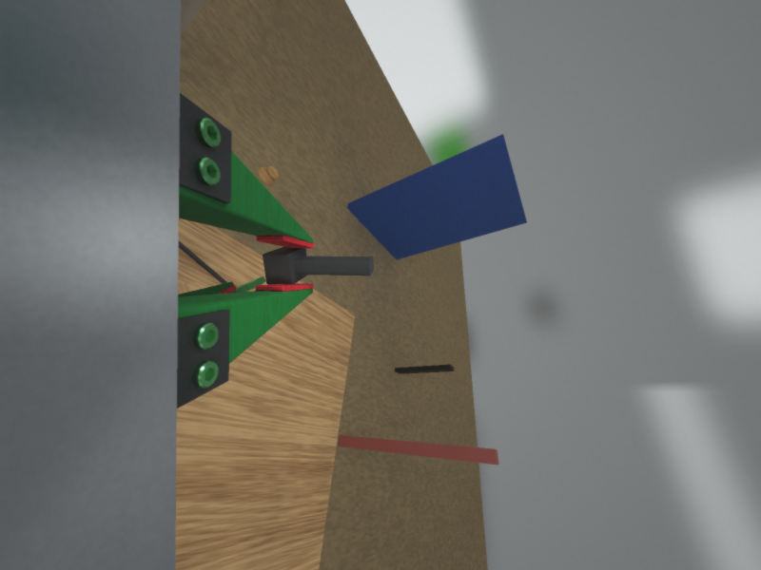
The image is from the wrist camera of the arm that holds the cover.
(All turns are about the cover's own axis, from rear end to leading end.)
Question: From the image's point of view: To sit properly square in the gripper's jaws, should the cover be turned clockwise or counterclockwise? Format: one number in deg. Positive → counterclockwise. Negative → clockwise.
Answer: -16

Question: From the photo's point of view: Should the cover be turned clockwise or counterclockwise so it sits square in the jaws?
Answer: clockwise

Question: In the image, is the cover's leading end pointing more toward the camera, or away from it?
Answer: away

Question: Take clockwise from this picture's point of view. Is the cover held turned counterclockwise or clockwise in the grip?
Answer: counterclockwise
